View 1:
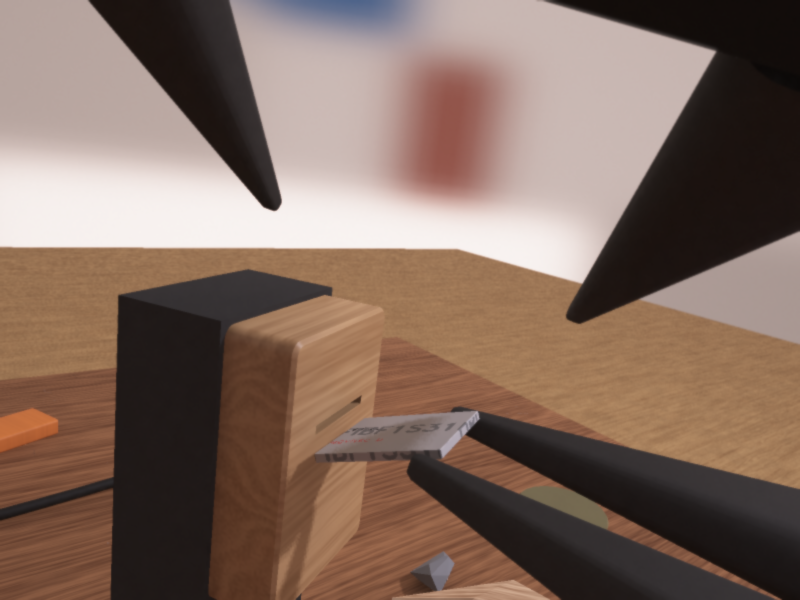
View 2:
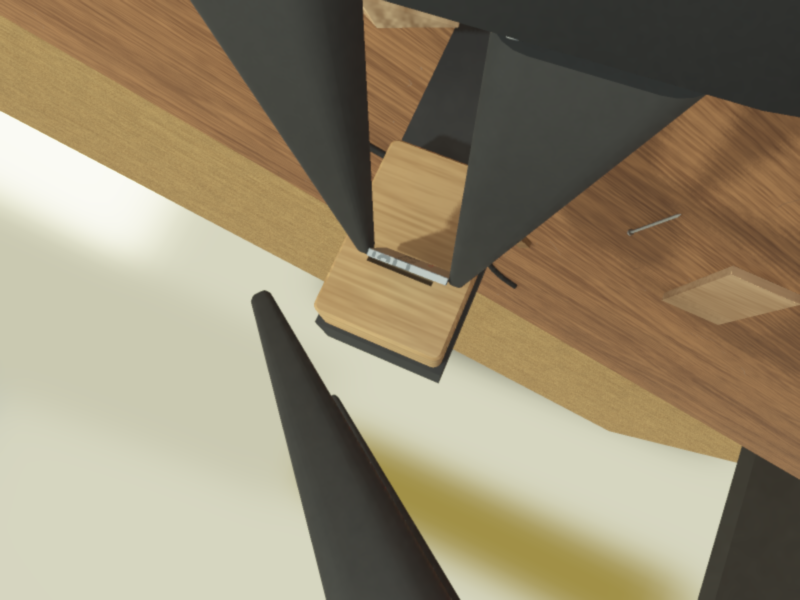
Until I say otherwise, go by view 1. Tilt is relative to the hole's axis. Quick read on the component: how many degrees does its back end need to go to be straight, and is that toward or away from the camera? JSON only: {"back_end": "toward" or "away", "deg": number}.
{"back_end": "away", "deg": 12}
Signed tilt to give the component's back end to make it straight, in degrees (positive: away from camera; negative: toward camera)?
+12°
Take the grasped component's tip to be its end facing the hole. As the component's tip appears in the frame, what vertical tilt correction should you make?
Tip tilted up
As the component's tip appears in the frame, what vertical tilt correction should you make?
Tip tilted up
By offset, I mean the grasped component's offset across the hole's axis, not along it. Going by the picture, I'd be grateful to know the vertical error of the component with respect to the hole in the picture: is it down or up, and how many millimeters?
Down, 5.8 mm
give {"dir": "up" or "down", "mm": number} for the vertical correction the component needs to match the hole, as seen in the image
{"dir": "up", "mm": 5.8}
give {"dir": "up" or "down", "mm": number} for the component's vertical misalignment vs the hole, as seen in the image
{"dir": "down", "mm": 5.8}
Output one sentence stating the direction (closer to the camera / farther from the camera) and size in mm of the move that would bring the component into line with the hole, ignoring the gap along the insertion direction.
Move it 2.9 mm farther from the camera.
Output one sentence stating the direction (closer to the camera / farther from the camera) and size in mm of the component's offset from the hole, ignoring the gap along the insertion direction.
The component is 2.9 mm closer to the camera.
